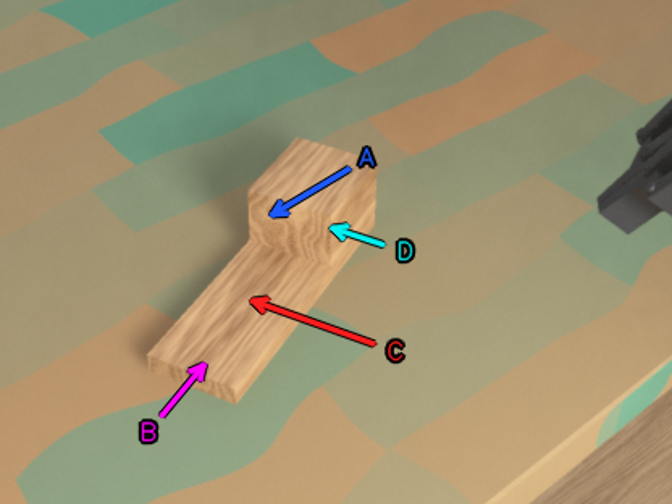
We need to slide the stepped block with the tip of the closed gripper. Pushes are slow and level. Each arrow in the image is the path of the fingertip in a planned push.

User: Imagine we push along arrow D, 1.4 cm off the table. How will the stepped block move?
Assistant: It slides, and turns counterclockwise by about 10° (seen from above).
